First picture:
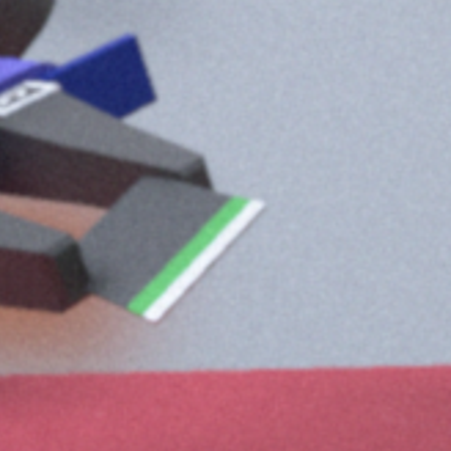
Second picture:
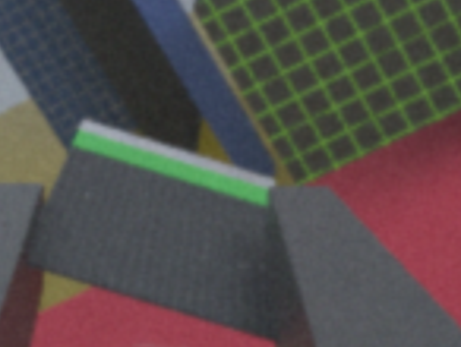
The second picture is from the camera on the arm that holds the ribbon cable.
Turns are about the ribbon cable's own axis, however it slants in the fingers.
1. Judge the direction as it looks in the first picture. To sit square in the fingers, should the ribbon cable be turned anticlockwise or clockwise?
Clockwise

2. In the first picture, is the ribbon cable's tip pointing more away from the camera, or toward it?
Toward
